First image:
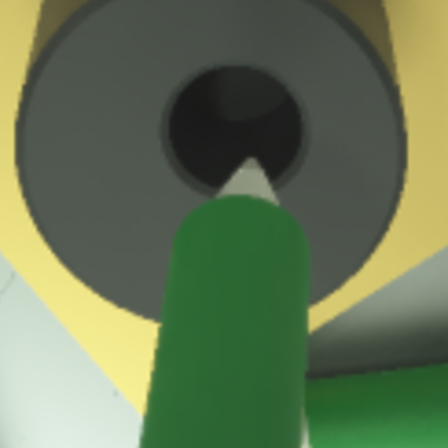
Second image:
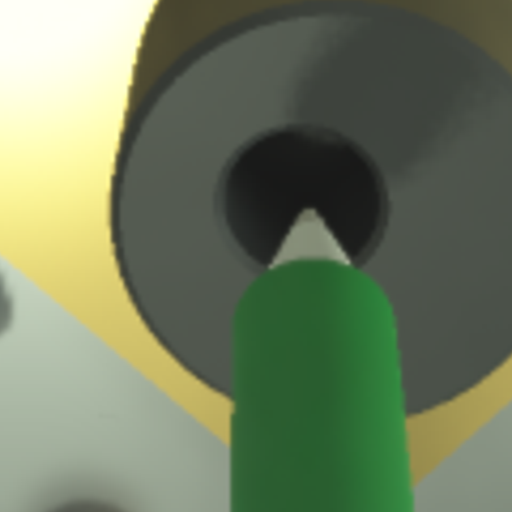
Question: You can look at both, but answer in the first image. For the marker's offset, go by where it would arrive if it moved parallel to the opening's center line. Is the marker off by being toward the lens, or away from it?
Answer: Away from the lens, 1 mm.
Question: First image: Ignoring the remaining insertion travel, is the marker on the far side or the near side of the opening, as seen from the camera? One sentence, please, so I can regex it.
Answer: It is on the far side.
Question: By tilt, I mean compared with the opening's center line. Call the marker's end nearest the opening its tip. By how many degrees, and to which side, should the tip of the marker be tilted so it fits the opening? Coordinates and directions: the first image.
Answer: 3° to the left
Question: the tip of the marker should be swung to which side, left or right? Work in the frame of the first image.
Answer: left
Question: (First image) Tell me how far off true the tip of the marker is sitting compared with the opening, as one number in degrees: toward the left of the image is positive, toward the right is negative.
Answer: -3°
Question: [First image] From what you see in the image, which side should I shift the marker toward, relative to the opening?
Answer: The left
